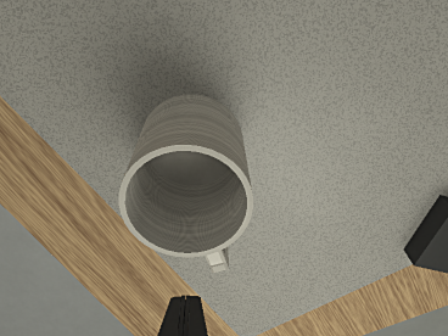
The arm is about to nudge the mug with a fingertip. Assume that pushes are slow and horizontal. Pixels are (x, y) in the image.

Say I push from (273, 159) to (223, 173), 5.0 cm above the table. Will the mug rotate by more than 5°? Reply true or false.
false
